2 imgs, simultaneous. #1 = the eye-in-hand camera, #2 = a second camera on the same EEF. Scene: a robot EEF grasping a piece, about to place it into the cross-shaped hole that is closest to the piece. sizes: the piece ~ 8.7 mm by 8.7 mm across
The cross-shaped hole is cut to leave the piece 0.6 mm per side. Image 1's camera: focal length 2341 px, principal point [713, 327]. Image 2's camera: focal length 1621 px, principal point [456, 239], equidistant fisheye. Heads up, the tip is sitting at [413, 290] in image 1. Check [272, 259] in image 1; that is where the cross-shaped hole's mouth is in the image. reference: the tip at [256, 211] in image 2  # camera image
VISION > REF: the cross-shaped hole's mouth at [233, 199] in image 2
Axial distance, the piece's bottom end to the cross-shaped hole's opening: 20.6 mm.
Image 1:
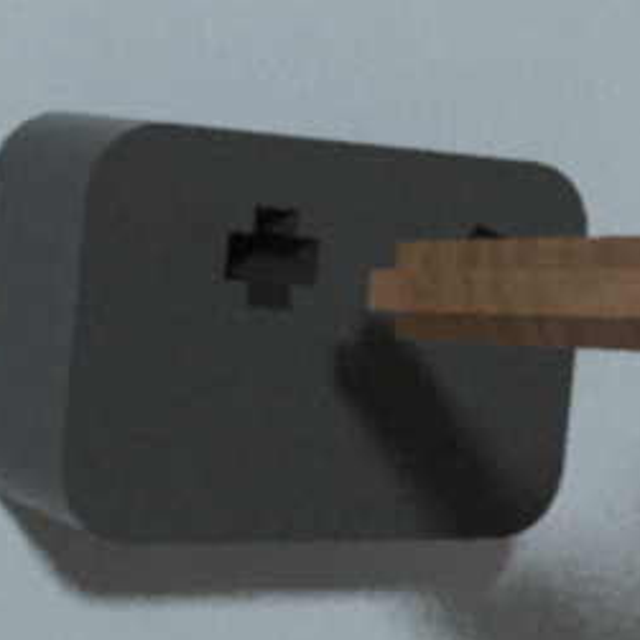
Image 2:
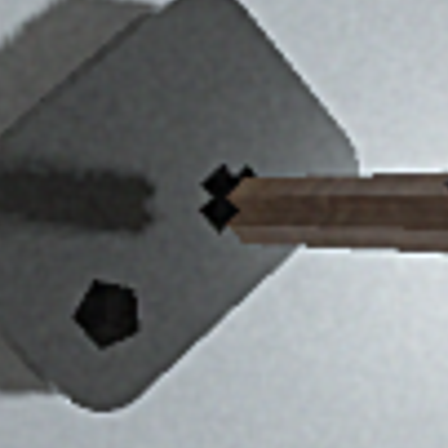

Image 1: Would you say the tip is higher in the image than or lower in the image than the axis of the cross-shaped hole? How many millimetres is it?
0.3 mm lower

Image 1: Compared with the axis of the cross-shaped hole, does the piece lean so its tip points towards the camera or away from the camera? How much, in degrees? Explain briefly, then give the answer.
If it were straight, the piece would be seen about 32° from end-on
It's seen about 25° from end-on
Its back end leans 32 - 25 = 7° towards the camera, so its tip points away from the camera
Final answer: 7 degrees away

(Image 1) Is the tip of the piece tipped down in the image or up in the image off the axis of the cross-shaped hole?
down

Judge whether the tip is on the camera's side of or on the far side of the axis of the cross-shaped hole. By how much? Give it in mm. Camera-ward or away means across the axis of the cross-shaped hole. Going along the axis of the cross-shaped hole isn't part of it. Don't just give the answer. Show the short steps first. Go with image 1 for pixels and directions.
Image 1: tip at [413, 290], cross-shaped hole at [272, 259]
Image 2: tip at [256, 211], cross-shaped hole at [233, 199]
Let g be the gap along the axis, d the offset away from image 1's camera, and s the offset downward in image 1
s ≈ 0.3 mm
In image 1 it looks 12.7 mm out along the axis: 0.47 g + 0.88 d = 12.7
In image 2 it looks 3.1 mm out along the axis: 0.29 g - 0.79 d - 0.54 s = 3.1
Solving: g = 20.6 mm, d = 3.4 mm
Final answer: 3.4 mm to the far side
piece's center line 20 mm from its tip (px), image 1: [517, 292]
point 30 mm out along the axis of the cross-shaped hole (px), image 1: [438, 291]
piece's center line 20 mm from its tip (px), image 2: [328, 212]
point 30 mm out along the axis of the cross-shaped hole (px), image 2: [301, 199]
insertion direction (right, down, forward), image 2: [-0.42, -0.02, 0.91]
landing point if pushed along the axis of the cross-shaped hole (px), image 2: [213, 210]
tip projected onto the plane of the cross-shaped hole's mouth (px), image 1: [302, 268]
